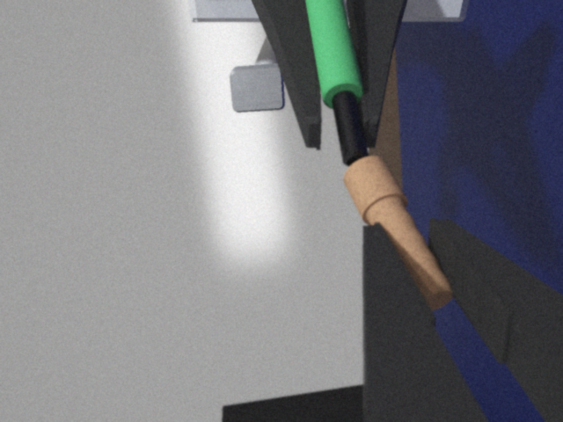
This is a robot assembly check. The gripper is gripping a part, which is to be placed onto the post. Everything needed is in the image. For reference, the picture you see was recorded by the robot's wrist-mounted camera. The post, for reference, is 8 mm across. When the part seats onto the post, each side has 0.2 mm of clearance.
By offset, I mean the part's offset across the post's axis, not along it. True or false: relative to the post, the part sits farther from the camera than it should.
False
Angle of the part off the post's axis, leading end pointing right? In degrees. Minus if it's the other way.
-13
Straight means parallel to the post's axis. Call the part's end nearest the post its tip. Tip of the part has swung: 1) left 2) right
1
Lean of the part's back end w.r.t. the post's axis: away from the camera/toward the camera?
Toward
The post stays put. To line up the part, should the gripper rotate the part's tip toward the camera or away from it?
Rotate the tip 3° toward the camera.
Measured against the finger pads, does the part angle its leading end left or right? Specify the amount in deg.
Left, 12 degrees
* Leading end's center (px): (364, 171)
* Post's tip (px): (356, 161)
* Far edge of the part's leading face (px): (367, 184)
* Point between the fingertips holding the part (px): (403, 240)
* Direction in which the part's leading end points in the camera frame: [-0.29, -0.76, 0.59]
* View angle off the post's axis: 54 degrees
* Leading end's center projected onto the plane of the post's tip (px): (360, 151)
